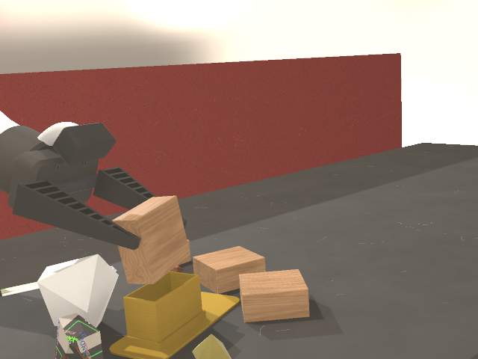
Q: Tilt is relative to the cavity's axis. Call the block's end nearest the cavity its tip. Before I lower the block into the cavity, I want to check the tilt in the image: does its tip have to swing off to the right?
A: No

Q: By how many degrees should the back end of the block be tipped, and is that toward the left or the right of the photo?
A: 8°, toward the right.

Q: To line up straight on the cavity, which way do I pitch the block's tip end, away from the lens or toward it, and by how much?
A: Toward the lens, 2°
